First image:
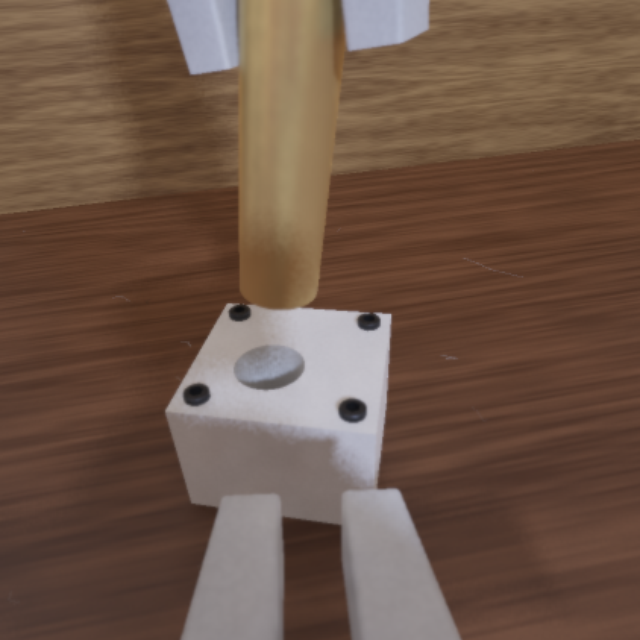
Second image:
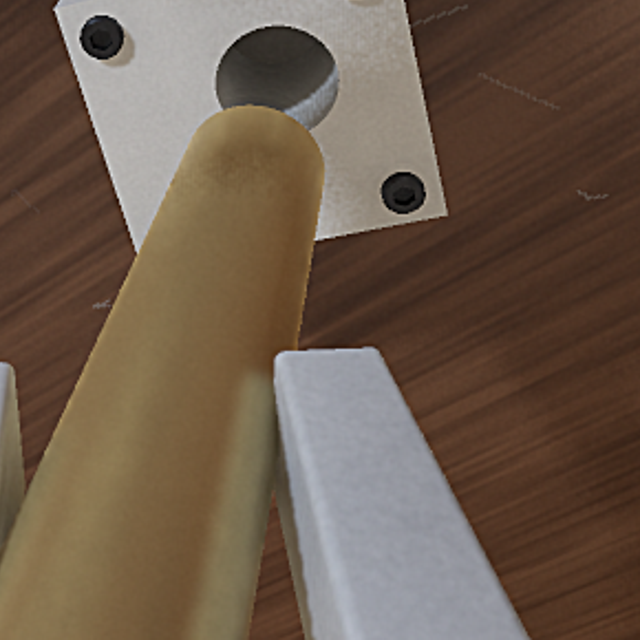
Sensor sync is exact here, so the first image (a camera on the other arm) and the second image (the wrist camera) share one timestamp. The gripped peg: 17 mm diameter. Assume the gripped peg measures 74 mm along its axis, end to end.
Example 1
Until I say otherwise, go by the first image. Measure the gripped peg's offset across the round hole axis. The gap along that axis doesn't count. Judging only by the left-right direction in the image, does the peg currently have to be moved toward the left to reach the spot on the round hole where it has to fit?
Yes

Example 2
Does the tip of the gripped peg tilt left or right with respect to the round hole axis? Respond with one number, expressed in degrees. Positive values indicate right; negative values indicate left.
-7

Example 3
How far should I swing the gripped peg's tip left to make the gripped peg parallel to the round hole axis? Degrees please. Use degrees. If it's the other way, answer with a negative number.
-7
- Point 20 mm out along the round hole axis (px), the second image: (280, 146)
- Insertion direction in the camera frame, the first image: [0.05, 0.80, 0.60]

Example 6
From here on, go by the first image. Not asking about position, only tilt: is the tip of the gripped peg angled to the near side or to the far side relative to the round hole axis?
Far side
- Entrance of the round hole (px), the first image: (269, 366)
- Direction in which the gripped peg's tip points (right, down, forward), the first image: [-0.07, 0.76, 0.65]
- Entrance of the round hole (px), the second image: (276, 83)
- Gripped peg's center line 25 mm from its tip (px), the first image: (284, 176)
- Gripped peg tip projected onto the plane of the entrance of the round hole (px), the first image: (285, 363)
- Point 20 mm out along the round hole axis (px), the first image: (261, 295)
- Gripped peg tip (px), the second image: (254, 169)
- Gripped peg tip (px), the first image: (278, 286)
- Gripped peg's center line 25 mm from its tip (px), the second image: (218, 283)
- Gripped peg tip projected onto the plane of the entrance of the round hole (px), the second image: (253, 99)

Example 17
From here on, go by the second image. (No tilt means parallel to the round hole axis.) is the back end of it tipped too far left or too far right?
left

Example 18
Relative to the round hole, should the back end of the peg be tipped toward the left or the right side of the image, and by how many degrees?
Toward the right side, 8 degrees
